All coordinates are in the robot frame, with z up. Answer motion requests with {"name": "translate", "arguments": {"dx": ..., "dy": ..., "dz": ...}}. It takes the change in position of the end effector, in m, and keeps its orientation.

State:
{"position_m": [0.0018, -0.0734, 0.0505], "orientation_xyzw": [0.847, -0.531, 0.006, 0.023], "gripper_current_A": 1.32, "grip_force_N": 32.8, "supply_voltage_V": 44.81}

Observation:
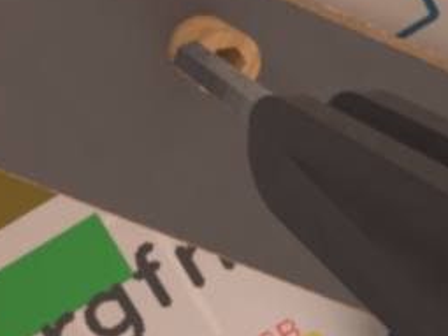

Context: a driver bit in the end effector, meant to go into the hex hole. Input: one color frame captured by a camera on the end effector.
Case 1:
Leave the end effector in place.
{"name": "translate", "arguments": {"dx": 0.0000, "dy": 0.0000, "dz": 0.0000}}
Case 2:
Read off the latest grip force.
32.8 N
